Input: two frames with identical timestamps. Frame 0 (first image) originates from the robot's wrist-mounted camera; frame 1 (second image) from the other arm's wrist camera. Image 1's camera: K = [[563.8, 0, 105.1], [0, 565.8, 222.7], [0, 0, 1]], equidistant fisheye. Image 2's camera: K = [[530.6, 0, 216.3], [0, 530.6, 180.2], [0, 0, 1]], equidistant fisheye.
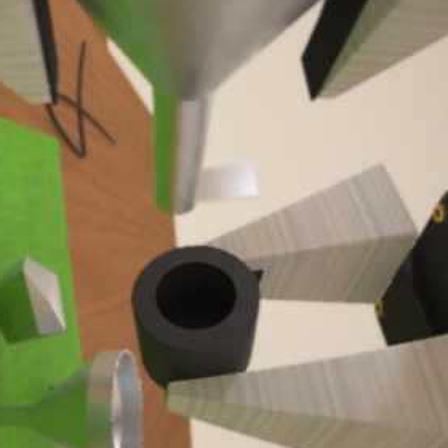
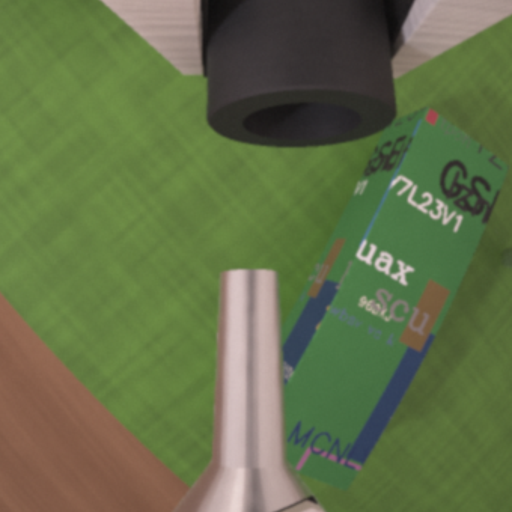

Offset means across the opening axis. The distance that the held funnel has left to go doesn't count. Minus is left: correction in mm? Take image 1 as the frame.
3 mm

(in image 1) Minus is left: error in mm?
-3 mm

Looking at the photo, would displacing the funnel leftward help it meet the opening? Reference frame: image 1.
No

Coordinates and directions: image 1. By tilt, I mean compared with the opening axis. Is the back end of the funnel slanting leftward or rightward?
It slants rightward.

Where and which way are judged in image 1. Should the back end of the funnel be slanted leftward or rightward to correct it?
It should be slanted leftward.

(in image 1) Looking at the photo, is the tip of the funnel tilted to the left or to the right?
To the left.

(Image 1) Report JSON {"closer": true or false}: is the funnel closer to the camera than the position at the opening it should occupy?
{"closer": false}

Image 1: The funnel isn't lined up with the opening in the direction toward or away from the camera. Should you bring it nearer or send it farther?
Nearer
